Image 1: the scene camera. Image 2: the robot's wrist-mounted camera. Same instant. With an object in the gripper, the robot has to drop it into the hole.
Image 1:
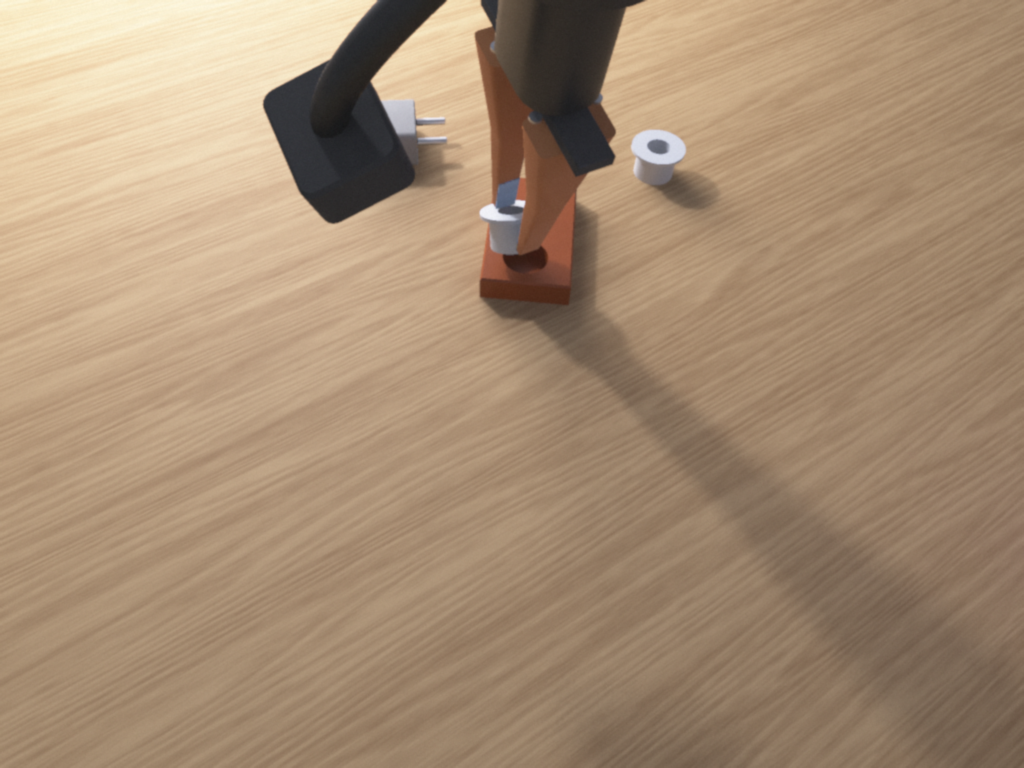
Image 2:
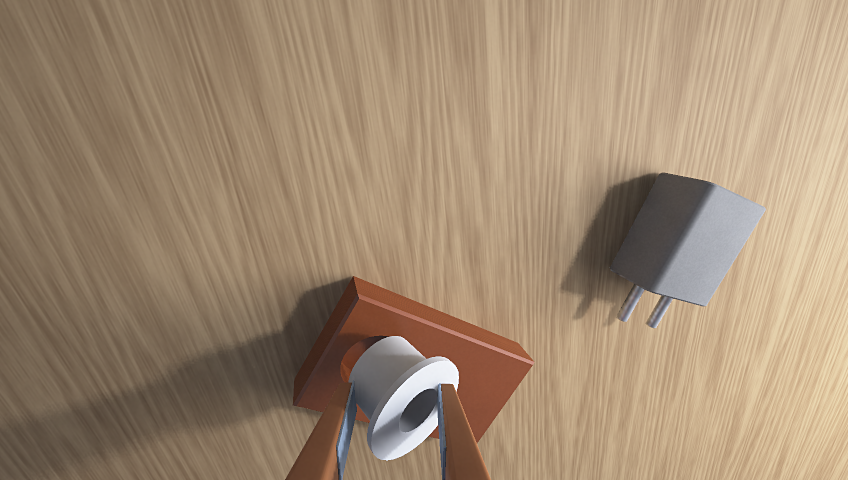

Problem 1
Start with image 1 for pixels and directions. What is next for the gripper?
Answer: Swing the object's tail end 7 degrees right and 24 degrees to the near side, pivoting on its leading end. Shift the object 7 mm right and 3 mm to the far side. Then guide it straight in.
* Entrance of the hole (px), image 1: (525, 256)
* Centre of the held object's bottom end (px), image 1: (513, 246)
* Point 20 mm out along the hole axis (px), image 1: (527, 228)
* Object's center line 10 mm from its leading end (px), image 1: (512, 227)
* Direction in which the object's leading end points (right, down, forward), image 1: [0.06, 0.86, 0.50]
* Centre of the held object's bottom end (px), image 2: (380, 368)
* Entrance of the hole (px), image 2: (375, 364)
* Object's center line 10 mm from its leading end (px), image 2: (399, 389)
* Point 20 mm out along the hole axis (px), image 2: (386, 409)
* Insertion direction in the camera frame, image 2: [-0.26, -0.33, 0.91]
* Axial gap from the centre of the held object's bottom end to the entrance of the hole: 11 mm
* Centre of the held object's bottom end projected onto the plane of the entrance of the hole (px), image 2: (375, 347)
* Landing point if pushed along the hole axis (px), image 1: (512, 260)
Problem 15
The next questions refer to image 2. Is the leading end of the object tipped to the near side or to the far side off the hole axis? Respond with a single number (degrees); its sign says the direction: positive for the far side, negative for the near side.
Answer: -10
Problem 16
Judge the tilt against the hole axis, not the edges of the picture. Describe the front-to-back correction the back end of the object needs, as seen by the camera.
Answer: Leaning toward the camera
